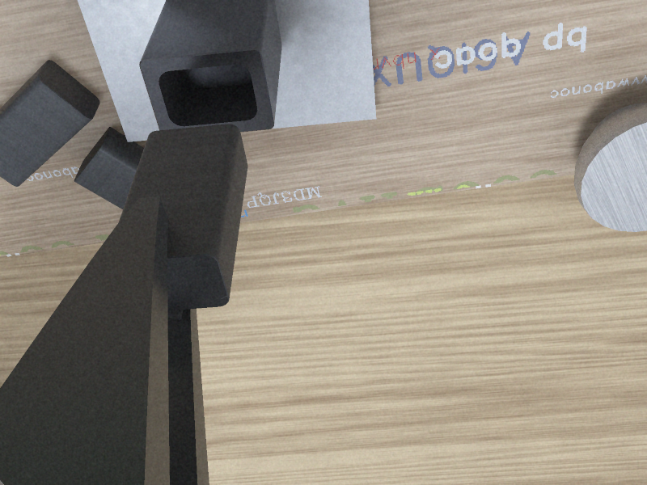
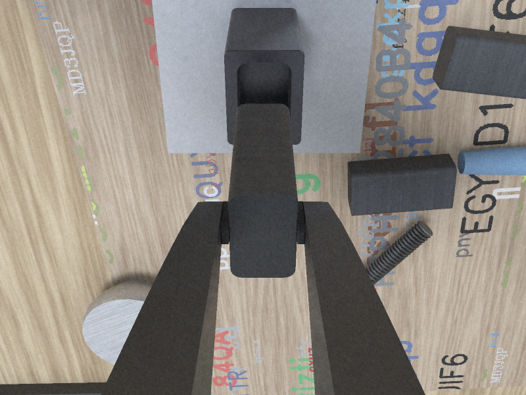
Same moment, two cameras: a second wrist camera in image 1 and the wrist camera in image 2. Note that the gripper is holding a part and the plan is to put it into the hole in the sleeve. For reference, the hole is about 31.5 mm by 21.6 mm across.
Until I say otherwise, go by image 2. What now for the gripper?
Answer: It's lined up and straight, so guide it straight in.
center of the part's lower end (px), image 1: (198, 152)
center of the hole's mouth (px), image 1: (208, 96)
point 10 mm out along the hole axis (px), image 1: (205, 111)
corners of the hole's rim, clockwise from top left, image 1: (155, 72), (248, 63), (259, 119), (171, 127)
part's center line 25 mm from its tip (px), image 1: (186, 203)
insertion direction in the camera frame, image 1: [0.00, -0.67, 0.74]
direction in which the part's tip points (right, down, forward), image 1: [0.00, -0.67, 0.75]
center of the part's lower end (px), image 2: (262, 140)
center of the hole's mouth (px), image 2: (264, 100)
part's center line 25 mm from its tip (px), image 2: (262, 176)
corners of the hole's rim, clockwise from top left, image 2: (236, 62), (292, 62), (289, 135), (238, 135)
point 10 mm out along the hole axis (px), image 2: (264, 110)
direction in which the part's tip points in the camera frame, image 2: [0.00, -0.55, 0.83]
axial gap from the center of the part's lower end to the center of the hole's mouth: 33 mm
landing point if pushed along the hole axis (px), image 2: (262, 102)
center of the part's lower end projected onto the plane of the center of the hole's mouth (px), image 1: (211, 97)

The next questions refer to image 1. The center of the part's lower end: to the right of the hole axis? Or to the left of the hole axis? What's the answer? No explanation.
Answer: right
